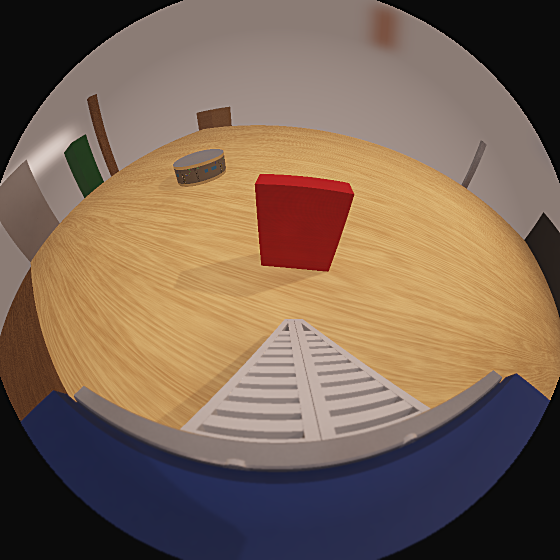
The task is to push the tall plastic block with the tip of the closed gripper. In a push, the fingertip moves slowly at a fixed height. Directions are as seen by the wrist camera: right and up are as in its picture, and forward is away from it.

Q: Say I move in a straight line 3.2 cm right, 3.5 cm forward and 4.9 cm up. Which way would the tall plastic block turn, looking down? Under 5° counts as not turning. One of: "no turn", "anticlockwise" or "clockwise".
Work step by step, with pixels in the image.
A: The push goes from (293, 322) to (330, 248).
In the image, it goes mostly up.
The center of mass is at (299, 228). Projected to the push's height, it's at (296, 250).
The push's line passes right of the center of mass.
Pushing up, right of the center of mass, turns it counterclockwise.
Answer: anticlockwise

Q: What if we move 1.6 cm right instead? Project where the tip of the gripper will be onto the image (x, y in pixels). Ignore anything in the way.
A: (320, 321)

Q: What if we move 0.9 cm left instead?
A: (278, 322)

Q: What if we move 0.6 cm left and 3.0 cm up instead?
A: (284, 271)

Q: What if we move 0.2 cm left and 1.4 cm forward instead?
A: (288, 317)

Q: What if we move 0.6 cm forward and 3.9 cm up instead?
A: (292, 256)

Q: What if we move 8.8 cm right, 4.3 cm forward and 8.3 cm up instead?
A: (382, 217)

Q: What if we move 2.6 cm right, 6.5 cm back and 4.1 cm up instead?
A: (405, 218)
